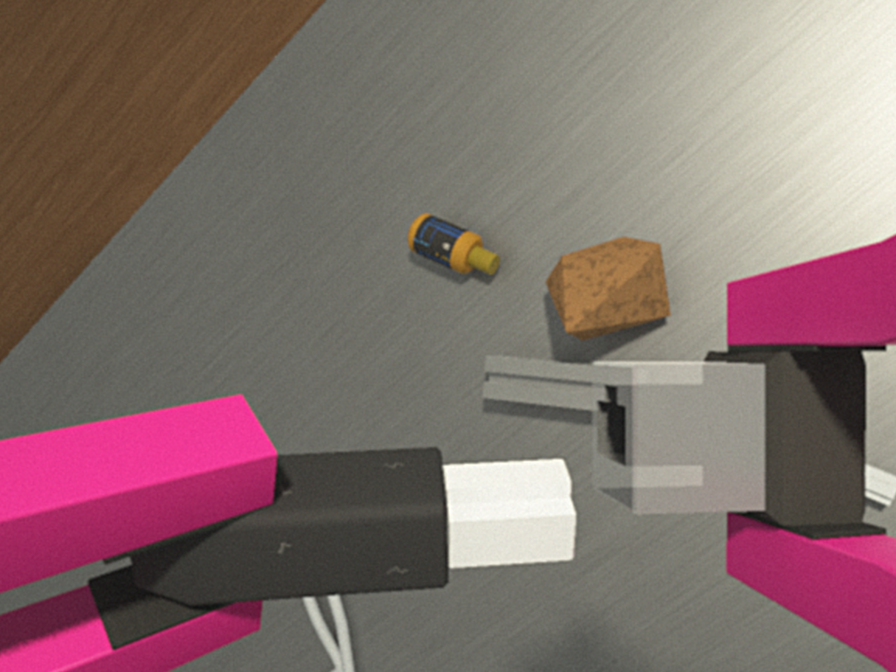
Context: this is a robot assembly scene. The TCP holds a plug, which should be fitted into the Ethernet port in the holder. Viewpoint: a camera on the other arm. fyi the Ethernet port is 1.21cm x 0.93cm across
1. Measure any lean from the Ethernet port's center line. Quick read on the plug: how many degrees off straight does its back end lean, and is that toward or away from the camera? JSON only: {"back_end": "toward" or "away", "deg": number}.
{"back_end": "away", "deg": 3}

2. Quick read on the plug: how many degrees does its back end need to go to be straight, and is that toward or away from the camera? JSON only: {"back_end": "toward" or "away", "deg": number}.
{"back_end": "toward", "deg": 3}

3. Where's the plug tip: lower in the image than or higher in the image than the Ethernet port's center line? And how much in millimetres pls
Lower, 9.3 mm

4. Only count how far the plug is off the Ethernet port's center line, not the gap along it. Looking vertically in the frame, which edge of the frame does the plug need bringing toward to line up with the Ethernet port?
The top edge

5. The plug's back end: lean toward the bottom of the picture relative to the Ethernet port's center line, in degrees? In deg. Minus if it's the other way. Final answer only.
2

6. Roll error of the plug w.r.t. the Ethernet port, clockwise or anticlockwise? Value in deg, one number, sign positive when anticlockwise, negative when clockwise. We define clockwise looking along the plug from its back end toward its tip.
-25
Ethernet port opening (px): [610, 431]
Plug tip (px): [565, 507]
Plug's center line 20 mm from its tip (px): [403, 517]
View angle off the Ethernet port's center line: 73°
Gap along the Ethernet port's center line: 5.7 mm
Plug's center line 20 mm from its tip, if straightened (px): [403, 512]
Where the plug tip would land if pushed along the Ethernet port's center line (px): [610, 506]
